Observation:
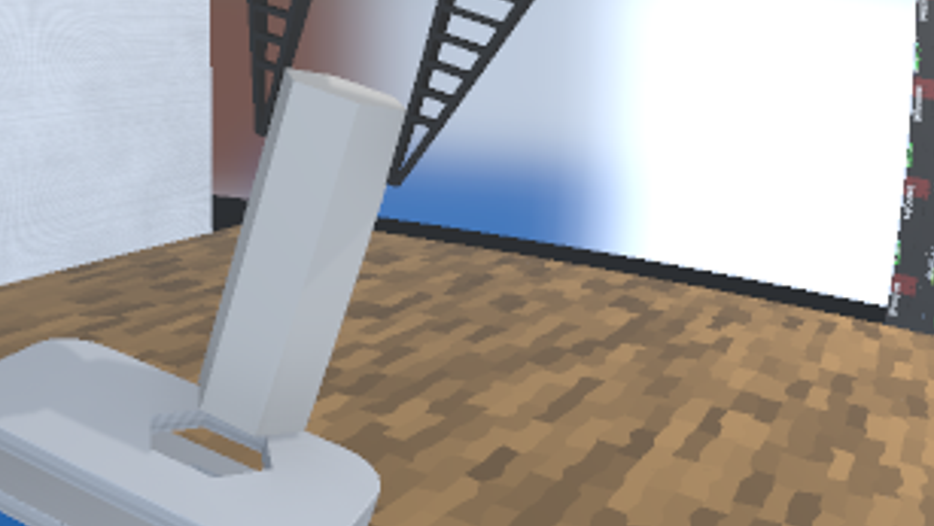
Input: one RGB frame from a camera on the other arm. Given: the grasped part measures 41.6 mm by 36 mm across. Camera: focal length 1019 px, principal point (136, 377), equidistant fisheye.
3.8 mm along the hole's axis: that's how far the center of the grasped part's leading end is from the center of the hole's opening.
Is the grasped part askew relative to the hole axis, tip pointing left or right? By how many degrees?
left, 2.6°
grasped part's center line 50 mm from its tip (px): (292, 271)
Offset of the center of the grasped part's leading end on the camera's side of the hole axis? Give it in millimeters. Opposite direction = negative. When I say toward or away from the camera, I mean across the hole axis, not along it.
-25.0
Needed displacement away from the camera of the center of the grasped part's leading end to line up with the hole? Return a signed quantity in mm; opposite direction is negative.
-25.0
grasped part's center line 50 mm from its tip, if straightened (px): (285, 268)
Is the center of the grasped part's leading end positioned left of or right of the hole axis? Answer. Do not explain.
right
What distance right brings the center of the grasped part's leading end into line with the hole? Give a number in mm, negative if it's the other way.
-9.8
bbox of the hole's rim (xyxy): [150, 409, 271, 476]
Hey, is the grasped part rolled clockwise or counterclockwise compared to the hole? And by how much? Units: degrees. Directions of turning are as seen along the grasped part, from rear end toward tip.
0.0°
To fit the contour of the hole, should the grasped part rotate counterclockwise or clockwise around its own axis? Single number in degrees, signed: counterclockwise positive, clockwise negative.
0.0
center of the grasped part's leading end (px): (250, 405)
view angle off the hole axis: 61.7°
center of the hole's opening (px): (210, 441)
